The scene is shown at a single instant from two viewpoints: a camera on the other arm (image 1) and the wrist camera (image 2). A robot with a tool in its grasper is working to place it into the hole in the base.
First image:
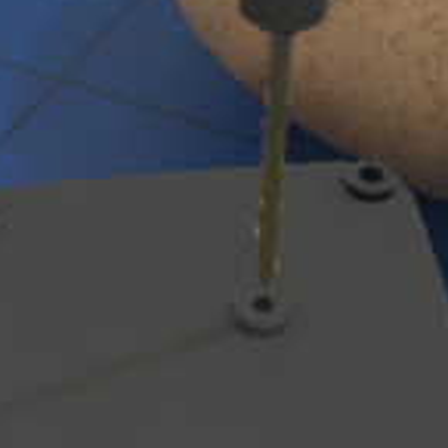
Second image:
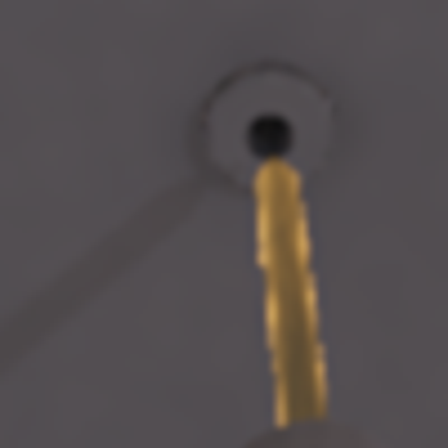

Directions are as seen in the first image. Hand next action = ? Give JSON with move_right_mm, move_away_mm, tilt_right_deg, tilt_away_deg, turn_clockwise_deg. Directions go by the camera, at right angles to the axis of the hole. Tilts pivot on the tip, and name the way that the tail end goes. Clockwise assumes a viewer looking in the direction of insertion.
{"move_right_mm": -0.1, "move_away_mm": 0.1, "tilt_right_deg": 0, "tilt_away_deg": 0, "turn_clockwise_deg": 0}
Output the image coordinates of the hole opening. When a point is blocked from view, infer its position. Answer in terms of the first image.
(263, 304)
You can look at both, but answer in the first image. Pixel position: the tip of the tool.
(264, 289)
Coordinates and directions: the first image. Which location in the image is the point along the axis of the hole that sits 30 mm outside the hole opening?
(276, 102)
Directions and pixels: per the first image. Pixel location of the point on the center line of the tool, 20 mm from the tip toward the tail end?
(273, 157)
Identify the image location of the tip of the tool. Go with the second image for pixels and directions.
(274, 158)
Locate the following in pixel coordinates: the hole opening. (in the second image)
(270, 137)
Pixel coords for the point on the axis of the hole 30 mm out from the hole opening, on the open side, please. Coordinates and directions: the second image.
(298, 386)
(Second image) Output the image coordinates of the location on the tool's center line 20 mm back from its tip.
(292, 322)
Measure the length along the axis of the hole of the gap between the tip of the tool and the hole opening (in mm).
2.7
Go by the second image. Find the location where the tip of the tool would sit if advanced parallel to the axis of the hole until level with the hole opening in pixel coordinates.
(271, 138)
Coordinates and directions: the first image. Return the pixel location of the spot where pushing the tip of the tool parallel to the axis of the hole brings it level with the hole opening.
(263, 305)
